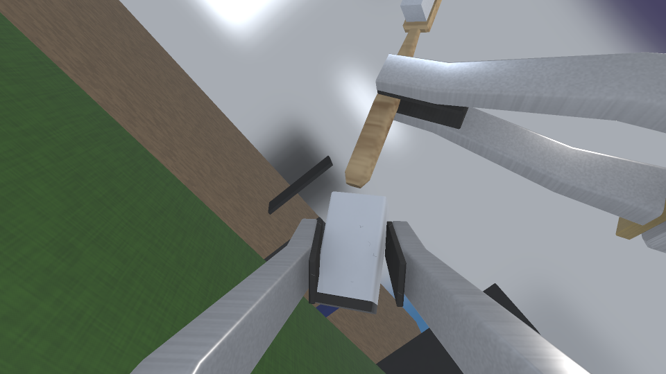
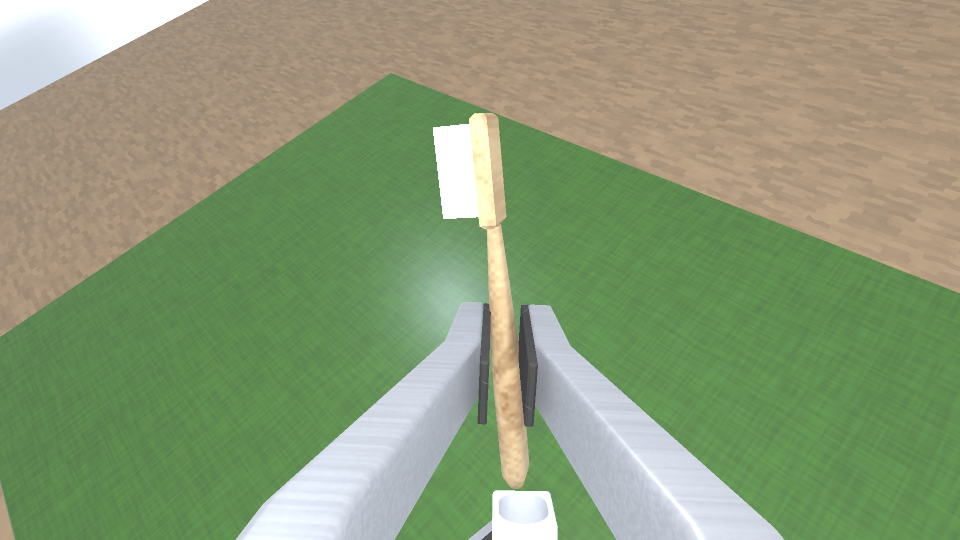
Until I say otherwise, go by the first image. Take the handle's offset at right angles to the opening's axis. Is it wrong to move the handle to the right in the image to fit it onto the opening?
No
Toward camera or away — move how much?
1 mm away from the camera.
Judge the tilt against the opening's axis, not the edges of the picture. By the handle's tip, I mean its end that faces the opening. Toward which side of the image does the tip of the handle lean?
Left
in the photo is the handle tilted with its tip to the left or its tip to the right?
left
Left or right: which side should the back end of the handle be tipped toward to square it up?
Left
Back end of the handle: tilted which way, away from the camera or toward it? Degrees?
Toward the camera, 8°
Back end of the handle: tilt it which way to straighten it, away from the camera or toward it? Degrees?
Away from the camera, 8°
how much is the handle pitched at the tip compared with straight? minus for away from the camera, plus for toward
-8°
